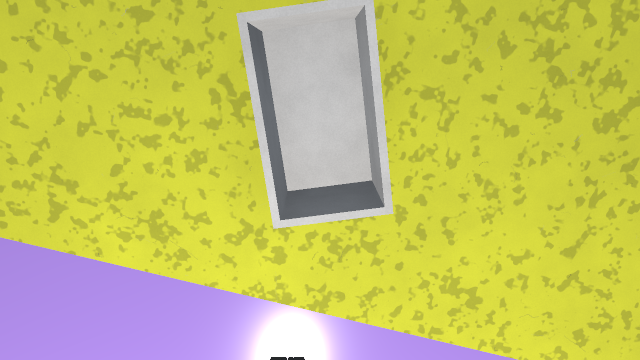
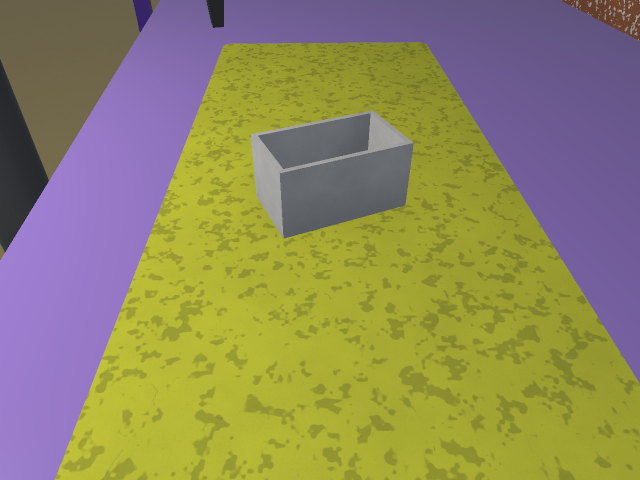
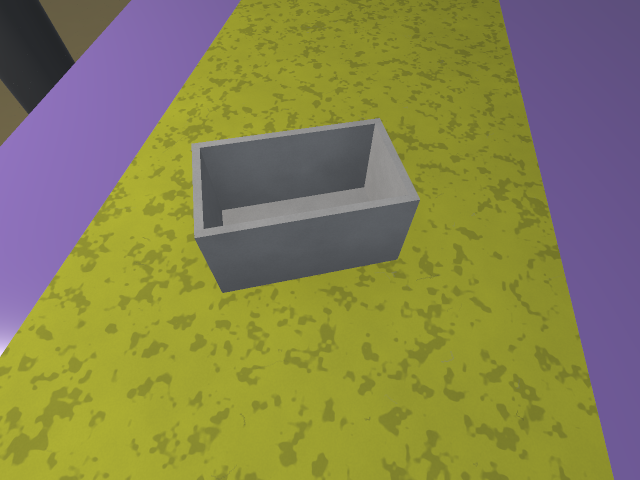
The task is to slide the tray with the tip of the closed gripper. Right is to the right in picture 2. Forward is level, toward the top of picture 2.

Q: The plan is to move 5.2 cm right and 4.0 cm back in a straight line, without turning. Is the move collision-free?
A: Yes
